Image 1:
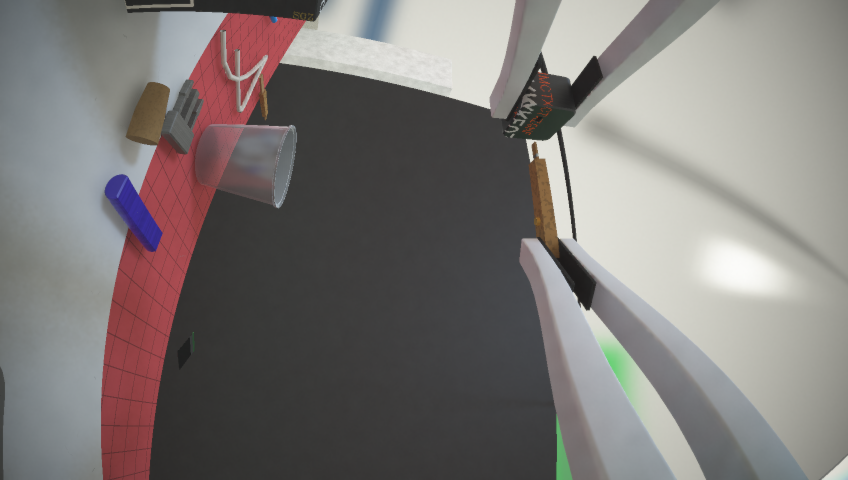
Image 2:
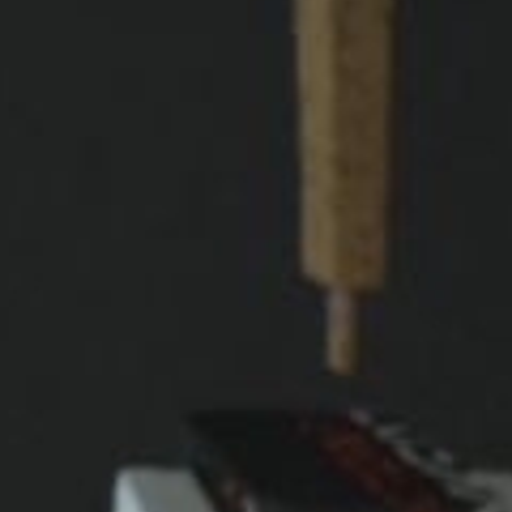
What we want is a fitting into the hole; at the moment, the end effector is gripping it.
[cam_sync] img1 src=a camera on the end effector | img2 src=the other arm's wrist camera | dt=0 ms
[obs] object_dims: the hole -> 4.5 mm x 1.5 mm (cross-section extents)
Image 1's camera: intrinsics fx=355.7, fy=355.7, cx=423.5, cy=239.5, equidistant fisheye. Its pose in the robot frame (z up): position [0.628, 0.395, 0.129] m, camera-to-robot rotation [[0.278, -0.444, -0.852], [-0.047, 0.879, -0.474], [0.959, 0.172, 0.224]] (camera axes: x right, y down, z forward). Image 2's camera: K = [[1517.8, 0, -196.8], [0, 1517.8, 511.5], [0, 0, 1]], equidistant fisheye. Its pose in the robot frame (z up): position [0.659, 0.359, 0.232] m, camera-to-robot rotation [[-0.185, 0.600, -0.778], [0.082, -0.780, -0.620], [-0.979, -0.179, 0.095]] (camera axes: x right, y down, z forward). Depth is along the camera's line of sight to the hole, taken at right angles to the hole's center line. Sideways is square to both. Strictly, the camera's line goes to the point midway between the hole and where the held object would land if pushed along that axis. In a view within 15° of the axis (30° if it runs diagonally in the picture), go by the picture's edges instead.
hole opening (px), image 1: (538, 119)
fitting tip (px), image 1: (533, 143)
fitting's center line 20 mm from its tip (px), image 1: (540, 188)
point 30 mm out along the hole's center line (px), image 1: (545, 189)
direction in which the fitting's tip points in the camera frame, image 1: [-0.07, -0.99, 0.14]
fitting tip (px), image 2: (340, 368)
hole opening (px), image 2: (372, 469)
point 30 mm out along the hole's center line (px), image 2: (402, 129)
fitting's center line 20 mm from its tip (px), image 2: (343, 152)
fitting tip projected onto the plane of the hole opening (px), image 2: (333, 441)
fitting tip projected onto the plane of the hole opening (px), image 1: (532, 128)

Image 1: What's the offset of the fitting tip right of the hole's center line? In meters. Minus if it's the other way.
-0.0032

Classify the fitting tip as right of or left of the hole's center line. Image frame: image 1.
left

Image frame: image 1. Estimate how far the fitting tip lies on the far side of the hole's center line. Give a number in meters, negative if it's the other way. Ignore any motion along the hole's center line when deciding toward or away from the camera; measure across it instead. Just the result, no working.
0.0084

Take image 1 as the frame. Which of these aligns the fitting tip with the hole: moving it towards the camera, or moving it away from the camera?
towards

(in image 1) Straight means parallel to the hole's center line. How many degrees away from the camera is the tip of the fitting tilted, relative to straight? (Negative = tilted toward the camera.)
-2°

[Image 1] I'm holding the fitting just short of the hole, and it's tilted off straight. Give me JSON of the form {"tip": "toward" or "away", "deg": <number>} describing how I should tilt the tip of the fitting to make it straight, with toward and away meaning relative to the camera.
{"tip": "away", "deg": 2}

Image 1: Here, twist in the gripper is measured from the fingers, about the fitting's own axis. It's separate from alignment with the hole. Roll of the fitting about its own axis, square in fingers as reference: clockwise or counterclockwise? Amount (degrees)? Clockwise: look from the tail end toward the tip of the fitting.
Can't tell exactly from this view: somewhere between 18° clockwise and 12° counterclockwise. A closer look or another angle would help.

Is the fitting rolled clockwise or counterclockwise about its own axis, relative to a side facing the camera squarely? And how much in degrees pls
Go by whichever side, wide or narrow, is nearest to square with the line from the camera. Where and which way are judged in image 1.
Unclear from this view: somewhere between 30° clockwise and 21° counterclockwise. I'd look again from closer, or from another side.

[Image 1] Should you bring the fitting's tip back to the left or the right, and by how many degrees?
The right, 3°

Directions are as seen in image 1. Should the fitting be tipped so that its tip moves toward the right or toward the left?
Its tip should move toward the right.

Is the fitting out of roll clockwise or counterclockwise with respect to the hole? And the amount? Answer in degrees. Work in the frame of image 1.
Hard to tell from this view: probably between 18° clockwise and 13° counterclockwise. I'd look again from closer, or from another side.
